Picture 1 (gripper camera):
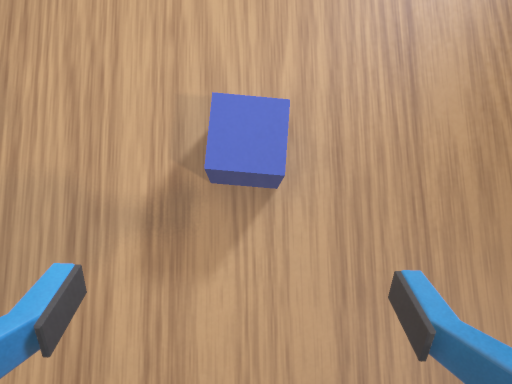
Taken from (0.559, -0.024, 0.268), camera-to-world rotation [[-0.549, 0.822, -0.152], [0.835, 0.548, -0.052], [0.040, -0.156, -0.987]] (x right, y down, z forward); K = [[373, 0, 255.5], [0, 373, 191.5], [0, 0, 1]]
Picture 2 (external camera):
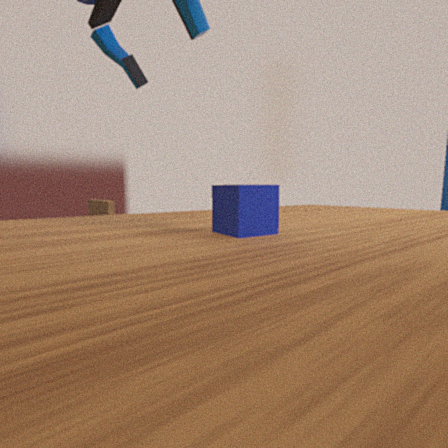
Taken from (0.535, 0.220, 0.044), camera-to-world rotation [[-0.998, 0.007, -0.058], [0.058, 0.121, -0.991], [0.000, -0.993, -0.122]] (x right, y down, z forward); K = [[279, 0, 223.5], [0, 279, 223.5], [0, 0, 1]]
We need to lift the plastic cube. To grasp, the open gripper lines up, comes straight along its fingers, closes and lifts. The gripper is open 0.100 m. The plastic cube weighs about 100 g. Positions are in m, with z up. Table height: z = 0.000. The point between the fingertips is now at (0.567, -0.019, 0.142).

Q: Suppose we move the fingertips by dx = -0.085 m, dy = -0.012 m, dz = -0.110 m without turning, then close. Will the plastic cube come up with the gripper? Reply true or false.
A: false
